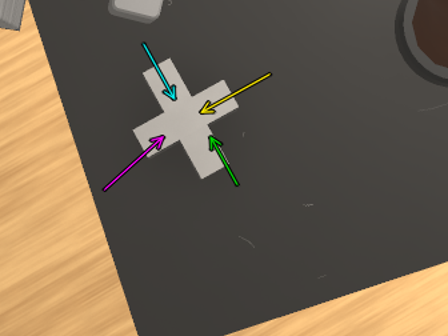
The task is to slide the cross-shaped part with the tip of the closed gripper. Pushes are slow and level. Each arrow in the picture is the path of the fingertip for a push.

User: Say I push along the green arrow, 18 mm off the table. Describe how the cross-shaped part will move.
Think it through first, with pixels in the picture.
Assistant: The push goes from [237, 184] to [210, 137].
In the picture, it goes mostly up.
The center of mass is at [185, 120].
The push's line passes right of the center of mass.
Pushing up, right of the center of mass, turns it counterclockwise.
Answer: It slides, and turns counterclockwise by about 15° (seen from above).
